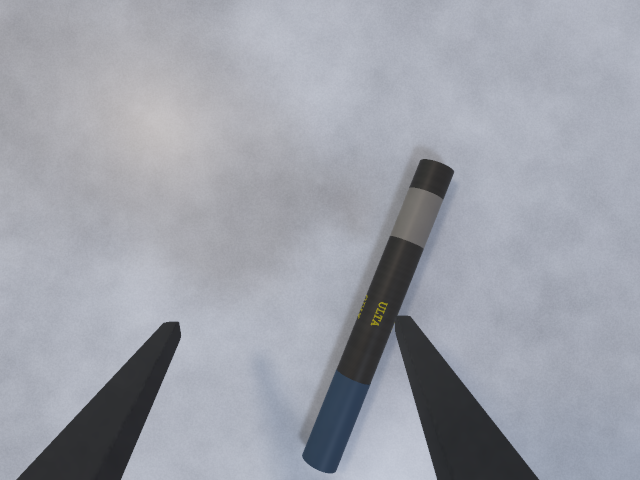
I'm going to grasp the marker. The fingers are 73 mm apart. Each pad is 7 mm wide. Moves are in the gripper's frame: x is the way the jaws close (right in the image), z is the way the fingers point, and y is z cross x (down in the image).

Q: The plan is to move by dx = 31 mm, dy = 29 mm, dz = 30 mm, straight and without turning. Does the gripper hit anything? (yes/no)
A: no

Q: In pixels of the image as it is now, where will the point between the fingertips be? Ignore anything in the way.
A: (366, 342)

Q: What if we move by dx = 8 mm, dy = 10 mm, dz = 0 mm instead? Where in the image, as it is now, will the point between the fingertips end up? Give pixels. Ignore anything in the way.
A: (312, 348)

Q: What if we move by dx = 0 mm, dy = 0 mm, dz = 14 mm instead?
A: (289, 304)

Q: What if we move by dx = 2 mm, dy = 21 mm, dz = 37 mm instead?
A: (299, 318)

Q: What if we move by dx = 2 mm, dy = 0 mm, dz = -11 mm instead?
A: (292, 344)

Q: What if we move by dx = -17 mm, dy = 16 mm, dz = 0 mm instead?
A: (240, 365)

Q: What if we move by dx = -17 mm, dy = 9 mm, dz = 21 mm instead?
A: (247, 317)
